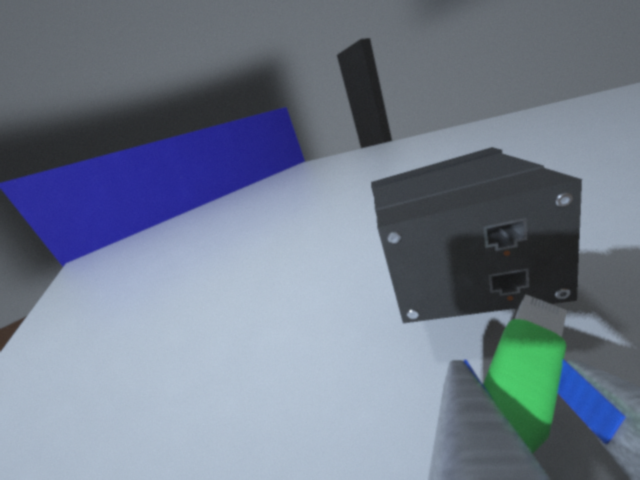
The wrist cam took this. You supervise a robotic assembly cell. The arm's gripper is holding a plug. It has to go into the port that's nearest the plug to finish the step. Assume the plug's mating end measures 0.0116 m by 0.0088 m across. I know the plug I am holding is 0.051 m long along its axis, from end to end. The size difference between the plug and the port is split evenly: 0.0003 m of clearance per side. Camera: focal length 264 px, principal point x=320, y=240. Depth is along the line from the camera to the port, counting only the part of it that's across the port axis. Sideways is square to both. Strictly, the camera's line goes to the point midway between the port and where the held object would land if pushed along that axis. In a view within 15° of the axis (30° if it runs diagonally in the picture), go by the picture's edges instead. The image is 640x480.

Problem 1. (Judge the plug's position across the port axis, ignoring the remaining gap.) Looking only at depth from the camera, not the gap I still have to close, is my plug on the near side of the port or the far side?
It's on the far side.
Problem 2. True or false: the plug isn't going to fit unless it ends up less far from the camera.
True
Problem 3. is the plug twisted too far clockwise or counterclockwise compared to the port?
clockwise
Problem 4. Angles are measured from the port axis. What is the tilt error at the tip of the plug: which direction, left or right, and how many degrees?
Right, 31°
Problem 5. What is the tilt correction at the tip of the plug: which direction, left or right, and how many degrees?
Left, 31°
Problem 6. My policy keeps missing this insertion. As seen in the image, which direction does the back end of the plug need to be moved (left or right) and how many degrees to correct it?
Right, 31 degrees
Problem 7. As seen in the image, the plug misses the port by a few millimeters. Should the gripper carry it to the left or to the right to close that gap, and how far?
To the left, 3 mm
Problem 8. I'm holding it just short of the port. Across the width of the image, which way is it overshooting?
To the right.
